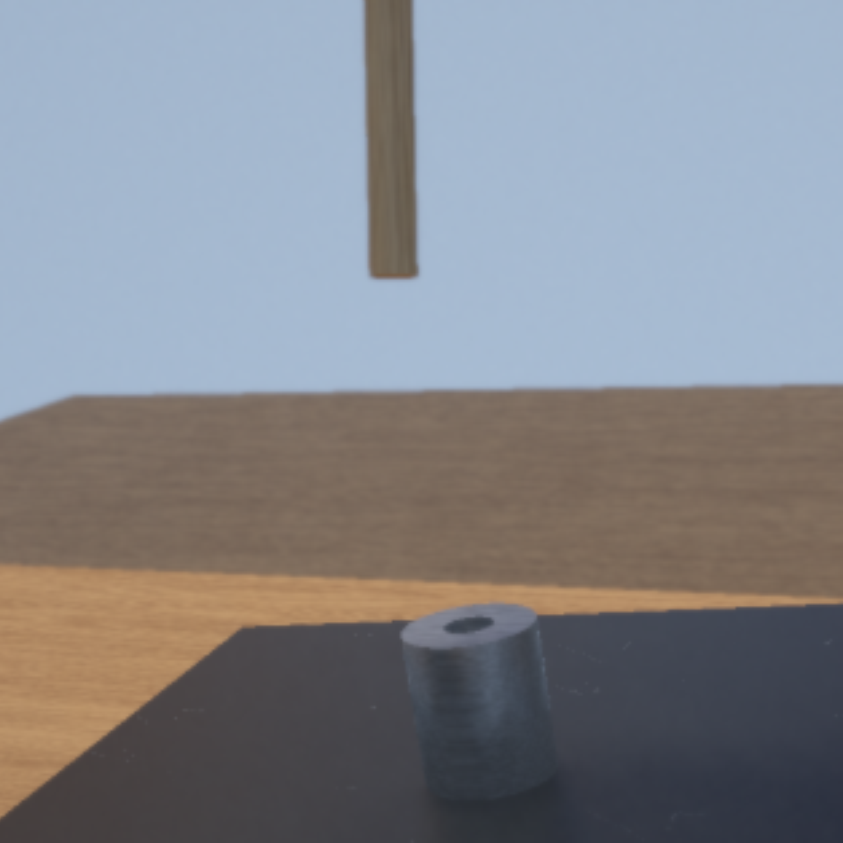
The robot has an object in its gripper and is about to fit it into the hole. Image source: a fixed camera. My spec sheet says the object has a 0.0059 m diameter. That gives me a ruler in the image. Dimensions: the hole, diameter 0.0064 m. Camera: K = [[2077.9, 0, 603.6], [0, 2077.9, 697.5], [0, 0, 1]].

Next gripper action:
Tilt the object's tail end 8.0 degrees left and 14.3 degrees to the near side, pivoting on its tip. Move the object 2.5 mm right and 2.5 mm to the near side. Then slide it straight in.
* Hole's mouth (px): (468, 625)
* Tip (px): (393, 276)
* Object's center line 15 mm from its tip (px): (391, 147)
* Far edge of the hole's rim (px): (467, 617)
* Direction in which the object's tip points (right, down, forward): [0.01, 1.00, 0.08]
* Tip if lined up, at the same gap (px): (414, 276)
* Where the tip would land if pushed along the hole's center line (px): (448, 622)
